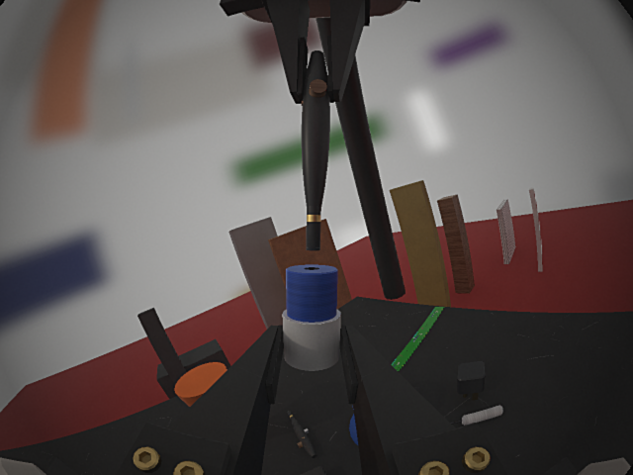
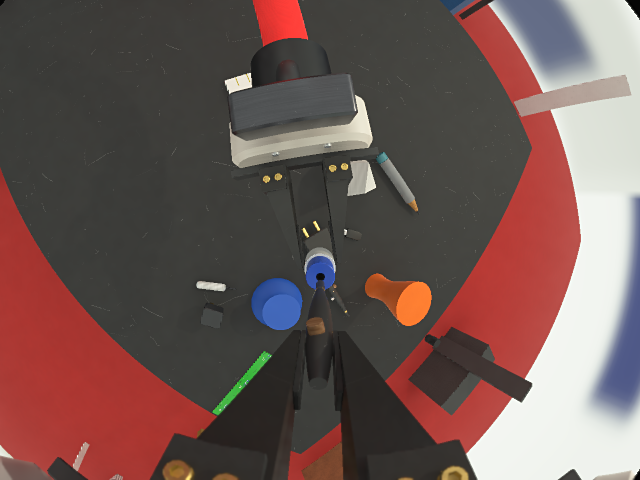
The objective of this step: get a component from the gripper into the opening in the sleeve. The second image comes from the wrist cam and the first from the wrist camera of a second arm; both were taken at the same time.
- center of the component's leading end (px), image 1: (313, 250)
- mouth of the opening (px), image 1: (311, 268)
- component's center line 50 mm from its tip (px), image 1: (316, 117)
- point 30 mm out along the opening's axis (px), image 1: (311, 182)
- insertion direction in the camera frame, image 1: [0.00, 1.00, 0.06]
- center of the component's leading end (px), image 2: (320, 283)
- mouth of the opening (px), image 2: (320, 277)
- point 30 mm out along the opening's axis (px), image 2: (321, 297)
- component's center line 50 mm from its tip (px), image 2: (319, 328)
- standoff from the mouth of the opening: 6.3 mm
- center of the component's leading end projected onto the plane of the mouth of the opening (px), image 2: (320, 280)
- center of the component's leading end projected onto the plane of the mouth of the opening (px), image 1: (313, 267)
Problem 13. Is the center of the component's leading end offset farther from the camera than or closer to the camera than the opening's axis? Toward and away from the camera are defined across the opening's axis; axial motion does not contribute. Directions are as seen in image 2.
farther
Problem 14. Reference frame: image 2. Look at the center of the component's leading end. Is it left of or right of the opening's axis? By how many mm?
left, 0.3 mm
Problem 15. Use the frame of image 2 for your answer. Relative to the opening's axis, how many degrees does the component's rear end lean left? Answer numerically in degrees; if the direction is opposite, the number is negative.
+1
